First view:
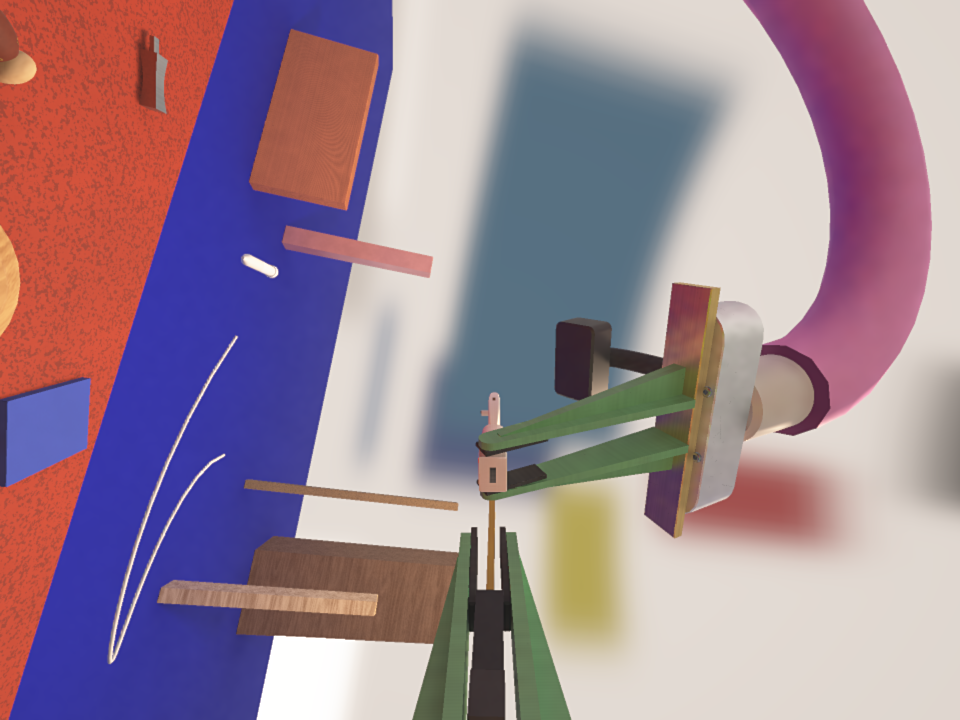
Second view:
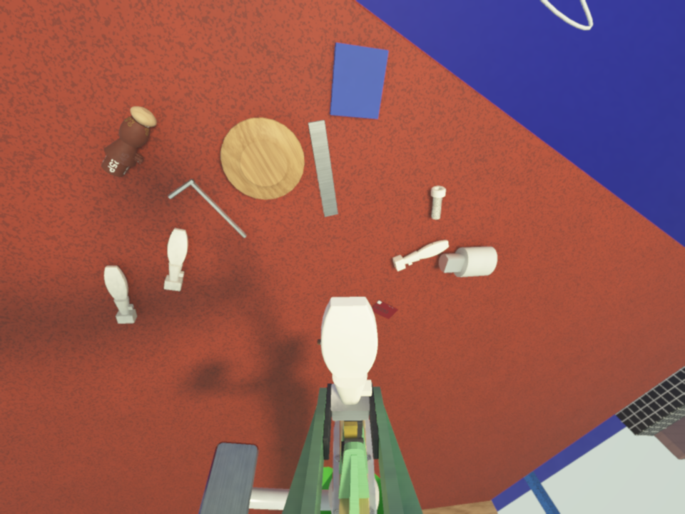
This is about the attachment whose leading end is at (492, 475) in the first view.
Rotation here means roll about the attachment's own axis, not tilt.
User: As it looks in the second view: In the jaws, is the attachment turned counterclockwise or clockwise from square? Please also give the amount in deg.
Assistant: 0 degrees
